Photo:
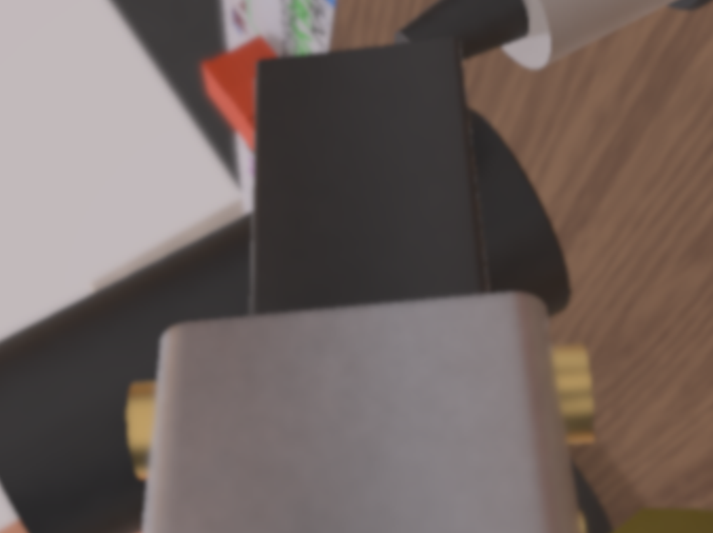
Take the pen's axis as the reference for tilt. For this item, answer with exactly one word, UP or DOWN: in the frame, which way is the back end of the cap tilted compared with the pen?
UP
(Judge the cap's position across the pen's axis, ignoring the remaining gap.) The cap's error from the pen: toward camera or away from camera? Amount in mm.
Toward camera, 7.7 mm.
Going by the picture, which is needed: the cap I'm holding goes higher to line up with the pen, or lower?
higher
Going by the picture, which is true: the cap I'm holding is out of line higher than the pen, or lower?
lower
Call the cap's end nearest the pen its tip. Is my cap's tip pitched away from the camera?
No.
